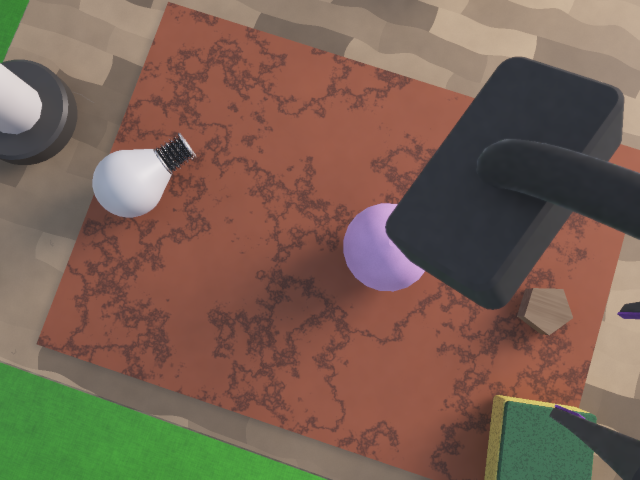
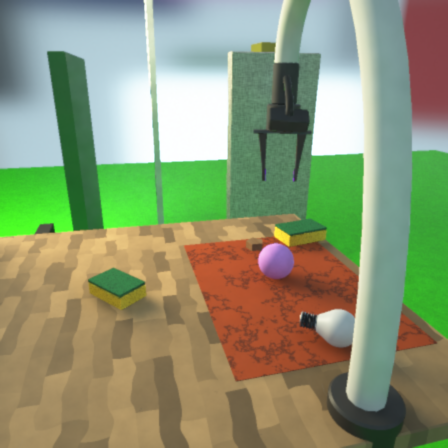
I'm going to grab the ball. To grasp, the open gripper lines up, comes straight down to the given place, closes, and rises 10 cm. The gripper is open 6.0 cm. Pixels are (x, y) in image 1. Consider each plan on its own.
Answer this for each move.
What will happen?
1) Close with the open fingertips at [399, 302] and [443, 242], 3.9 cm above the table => It slips out as the fingers close.
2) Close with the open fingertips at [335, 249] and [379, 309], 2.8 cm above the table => A finger catches its edge, and pushes it aside.
